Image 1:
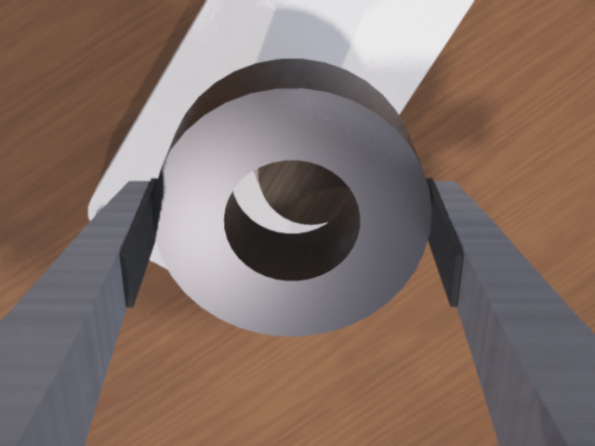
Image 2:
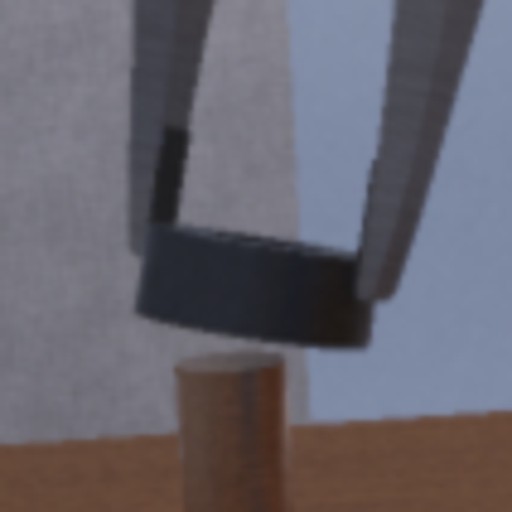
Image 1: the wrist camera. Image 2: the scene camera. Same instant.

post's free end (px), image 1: (313, 171)
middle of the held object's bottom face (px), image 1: (292, 180)
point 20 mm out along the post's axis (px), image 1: (331, 196)
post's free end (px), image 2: (230, 361)
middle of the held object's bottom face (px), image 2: (251, 330)
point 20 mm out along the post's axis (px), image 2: (225, 264)
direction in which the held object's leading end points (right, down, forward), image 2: [-0.15, 0.99, -0.06]
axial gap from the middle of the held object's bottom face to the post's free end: 7 mm
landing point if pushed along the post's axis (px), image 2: (253, 362)
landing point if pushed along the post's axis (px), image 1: (287, 172)
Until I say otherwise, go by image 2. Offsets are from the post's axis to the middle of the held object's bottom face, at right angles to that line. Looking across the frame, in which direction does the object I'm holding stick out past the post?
To the right.
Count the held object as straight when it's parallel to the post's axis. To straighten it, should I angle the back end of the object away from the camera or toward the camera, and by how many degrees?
Toward the camera, 5 degrees
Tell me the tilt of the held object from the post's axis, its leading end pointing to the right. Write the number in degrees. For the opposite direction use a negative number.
-12
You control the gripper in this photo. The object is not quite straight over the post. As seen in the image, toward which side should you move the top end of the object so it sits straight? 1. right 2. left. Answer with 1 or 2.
2
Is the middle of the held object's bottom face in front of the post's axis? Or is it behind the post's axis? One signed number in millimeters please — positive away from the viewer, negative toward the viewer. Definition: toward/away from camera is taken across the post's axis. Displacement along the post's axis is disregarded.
-3
